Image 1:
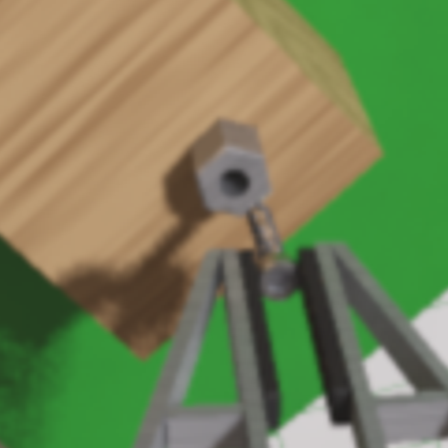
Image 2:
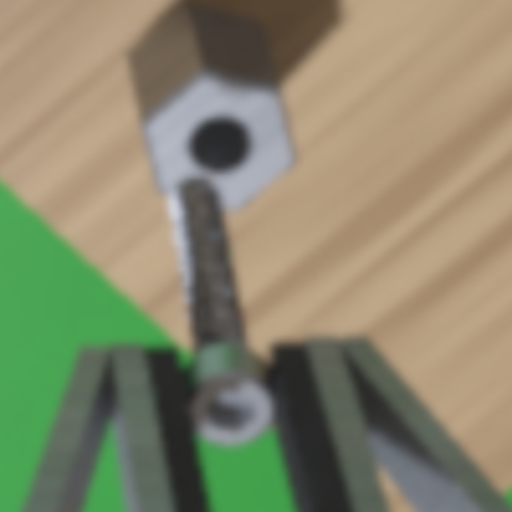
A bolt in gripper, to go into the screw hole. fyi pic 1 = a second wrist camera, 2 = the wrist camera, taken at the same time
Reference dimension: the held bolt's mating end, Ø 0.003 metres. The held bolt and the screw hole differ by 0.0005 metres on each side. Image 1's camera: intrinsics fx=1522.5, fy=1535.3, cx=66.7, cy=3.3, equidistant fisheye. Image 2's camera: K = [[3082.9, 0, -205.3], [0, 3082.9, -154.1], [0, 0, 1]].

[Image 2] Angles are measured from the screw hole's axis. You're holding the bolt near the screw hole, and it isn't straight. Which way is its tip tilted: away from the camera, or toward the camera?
toward
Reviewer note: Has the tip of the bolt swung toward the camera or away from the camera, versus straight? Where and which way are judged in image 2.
The tip has swung 4° toward the camera.
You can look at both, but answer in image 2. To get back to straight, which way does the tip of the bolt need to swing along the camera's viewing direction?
Away from the camera
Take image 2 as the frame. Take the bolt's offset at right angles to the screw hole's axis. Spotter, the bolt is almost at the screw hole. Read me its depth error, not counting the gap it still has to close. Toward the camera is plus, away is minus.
+1 mm
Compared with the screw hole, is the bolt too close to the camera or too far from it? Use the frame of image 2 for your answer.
Too close
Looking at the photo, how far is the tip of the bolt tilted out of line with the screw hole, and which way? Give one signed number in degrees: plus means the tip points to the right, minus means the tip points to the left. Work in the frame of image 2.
2°
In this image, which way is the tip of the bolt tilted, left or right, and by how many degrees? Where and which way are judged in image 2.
Right, 2 degrees
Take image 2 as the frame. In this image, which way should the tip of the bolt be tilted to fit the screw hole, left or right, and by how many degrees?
Left, 2 degrees
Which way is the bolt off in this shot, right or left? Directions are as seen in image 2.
It's off to the left.
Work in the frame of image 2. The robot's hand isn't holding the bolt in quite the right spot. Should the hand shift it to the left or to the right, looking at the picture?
It should shift it to the right.
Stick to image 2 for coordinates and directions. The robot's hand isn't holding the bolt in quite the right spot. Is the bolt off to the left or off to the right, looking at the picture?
It's off to the left.
